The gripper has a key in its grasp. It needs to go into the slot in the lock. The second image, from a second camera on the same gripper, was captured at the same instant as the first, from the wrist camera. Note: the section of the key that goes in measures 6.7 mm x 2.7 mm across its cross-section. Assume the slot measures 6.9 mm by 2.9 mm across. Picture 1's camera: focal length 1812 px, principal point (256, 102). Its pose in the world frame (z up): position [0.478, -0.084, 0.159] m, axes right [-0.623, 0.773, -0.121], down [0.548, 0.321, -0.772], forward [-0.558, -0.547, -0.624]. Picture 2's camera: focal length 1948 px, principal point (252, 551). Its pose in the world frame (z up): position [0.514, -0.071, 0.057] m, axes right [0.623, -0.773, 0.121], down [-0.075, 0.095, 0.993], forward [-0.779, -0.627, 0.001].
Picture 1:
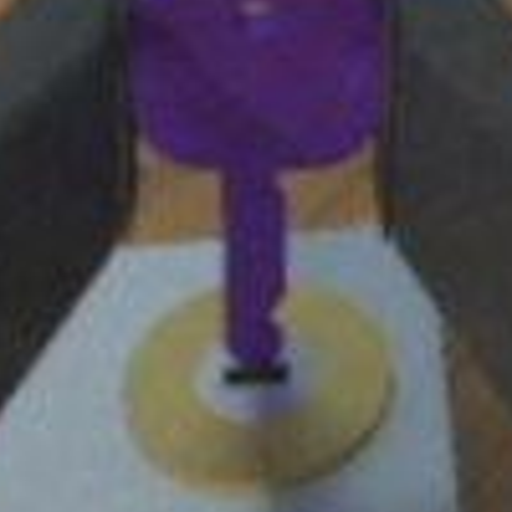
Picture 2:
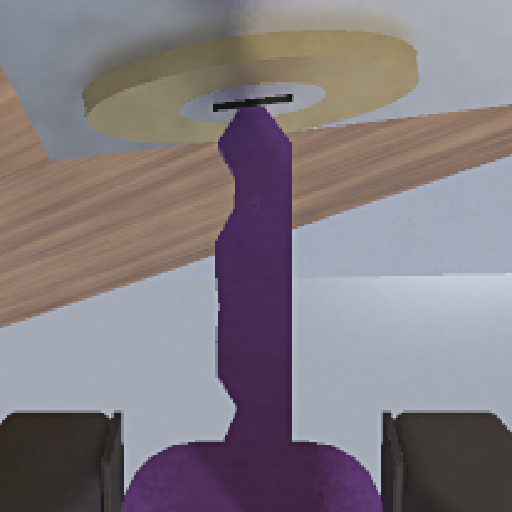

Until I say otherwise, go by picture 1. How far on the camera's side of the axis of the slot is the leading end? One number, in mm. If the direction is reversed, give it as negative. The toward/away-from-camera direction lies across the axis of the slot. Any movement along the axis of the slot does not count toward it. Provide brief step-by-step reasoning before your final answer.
Picture 1: leading end at (255, 360), slot at (255, 375)
Picture 2: leading end at (252, 110), slot at (252, 102)
Let g be the gap along the axis, d the offset away from picture 1's camera, and s the offset to the right in picture 1
s ≈ 0.3 mm
In picture 1 it looks 1.4 mm out along the axis: 0.68 g + 0.73 d = 1.4
In picture 2 it looks 0.7 mm out along the axis: 0.98 g + 0.22 d + 0.02 s = 0.7
Solving: g = 0.4 mm, d = 1.6 mm
Final answer: -1.6

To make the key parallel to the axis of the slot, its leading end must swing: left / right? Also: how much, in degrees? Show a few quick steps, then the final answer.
Leading end at (255, 360)
30 mm back along its center line: (255, 144)
If it were straight, that would be at (217, 143)
The difference has a component of 37.7 px right
At about 10.62 px/mm, that's 37.7 / 10.62 = 3.5 mm
Its tail end leans asin(3.5 / 30) = 7° that way, so its leading end points left
Final answer: Right, 7°

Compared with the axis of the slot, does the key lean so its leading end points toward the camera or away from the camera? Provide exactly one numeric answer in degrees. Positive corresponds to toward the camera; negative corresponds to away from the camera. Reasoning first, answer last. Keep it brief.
If it were straight, the key would be seen about 43° from end-on
It's seen about 42° from end-on
Its tail end leans 43 - 42 = 1° toward the camera, so its leading end points away from the camera
Final answer: -1
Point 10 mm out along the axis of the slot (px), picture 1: (243, 307)
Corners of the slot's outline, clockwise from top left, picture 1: (223, 367), (288, 361), (288, 382), (222, 388)
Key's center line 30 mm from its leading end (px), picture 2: (252, 462)
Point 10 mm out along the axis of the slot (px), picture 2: (267, 220)
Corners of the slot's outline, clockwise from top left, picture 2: (212, 103), (293, 93), (292, 101), (212, 111)
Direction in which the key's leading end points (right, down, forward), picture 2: [0.00, -1.00, 0.01]
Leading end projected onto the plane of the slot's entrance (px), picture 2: (251, 107)
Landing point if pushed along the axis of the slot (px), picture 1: (256, 362)

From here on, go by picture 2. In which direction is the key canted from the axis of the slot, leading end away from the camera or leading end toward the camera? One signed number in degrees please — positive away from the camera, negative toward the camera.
+1
